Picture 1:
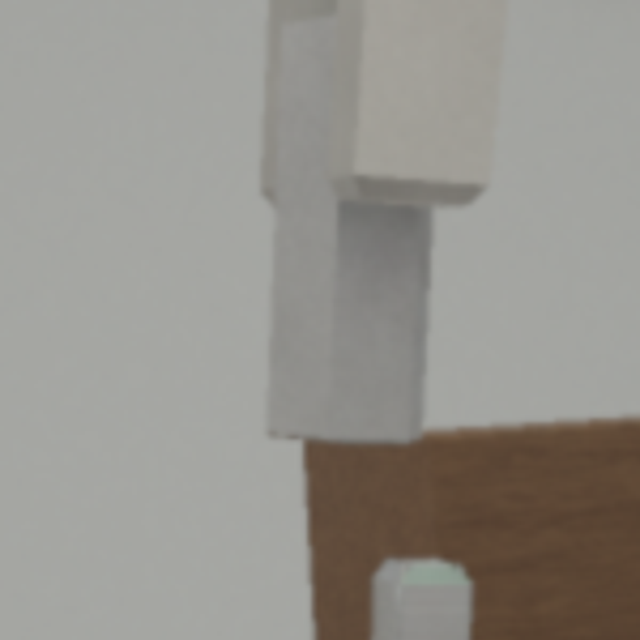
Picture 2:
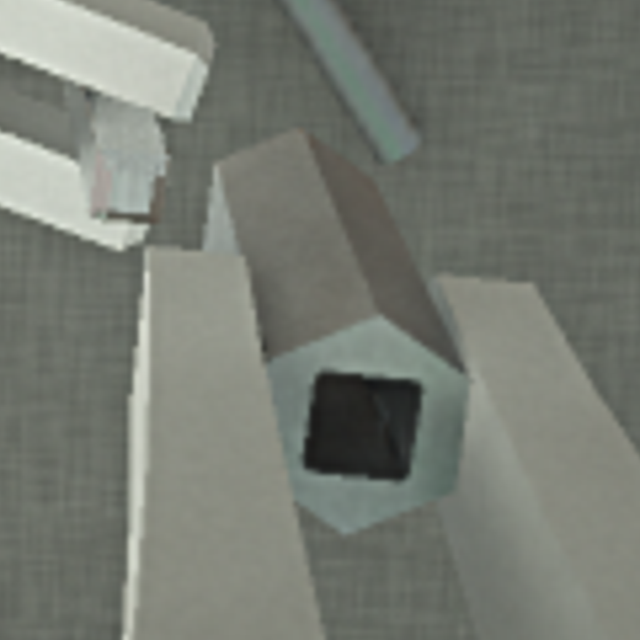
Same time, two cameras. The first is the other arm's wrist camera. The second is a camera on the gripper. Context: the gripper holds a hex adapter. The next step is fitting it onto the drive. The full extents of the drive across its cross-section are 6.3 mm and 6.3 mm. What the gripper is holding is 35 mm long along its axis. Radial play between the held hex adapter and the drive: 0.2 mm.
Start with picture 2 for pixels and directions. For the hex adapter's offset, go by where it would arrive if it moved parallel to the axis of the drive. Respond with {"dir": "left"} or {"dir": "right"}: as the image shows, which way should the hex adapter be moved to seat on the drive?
{"dir": "left"}

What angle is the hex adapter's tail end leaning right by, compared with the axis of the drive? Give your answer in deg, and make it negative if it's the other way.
-2

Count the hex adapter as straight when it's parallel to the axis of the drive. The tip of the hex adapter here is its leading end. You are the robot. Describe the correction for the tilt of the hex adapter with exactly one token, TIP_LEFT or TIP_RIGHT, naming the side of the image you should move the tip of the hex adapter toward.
TIP_LEFT
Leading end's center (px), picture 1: [344, 438]
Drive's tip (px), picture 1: [422, 562]
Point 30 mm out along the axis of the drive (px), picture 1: [434, 196]
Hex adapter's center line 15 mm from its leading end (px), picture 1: [352, 268]
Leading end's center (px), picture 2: [287, 212]
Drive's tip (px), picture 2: [131, 193]
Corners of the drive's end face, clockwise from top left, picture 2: [104, 161], [165, 167], [157, 224], [96, 219]
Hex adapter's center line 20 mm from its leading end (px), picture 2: [324, 319]
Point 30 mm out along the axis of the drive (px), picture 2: [172, 352]
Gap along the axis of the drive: 10 mm
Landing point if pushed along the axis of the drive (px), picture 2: [266, 168]
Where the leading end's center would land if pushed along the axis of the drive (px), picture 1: [341, 549]
